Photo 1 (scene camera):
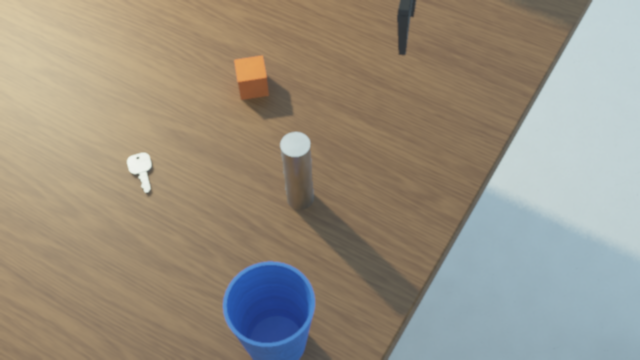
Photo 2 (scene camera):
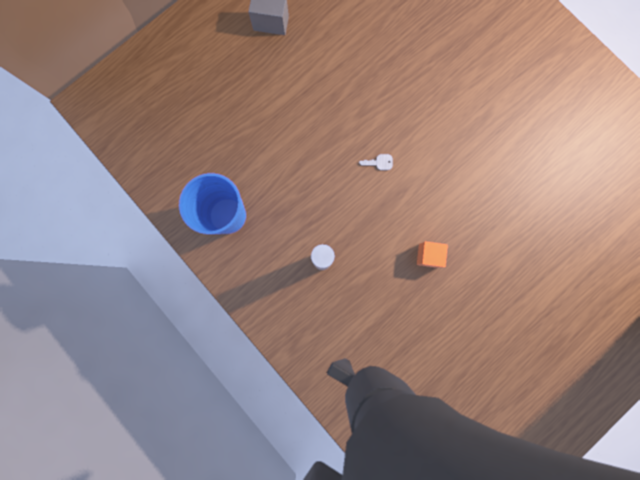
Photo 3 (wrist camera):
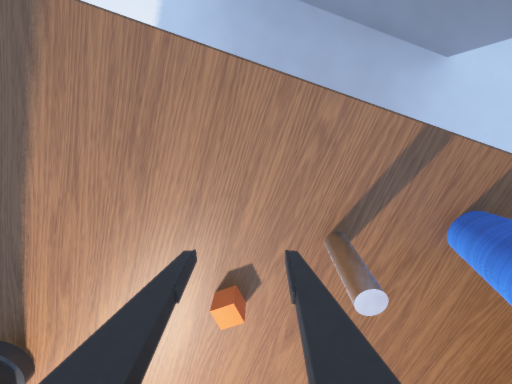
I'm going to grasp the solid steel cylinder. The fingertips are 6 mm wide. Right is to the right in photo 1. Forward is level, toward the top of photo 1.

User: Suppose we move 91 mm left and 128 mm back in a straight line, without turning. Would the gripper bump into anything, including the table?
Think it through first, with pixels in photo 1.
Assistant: Path of the gripper's tip: (406, 34) to (305, 152)
Height above the table: 154 mm to 154 mm
Nothing is in the way.
Answer: No.
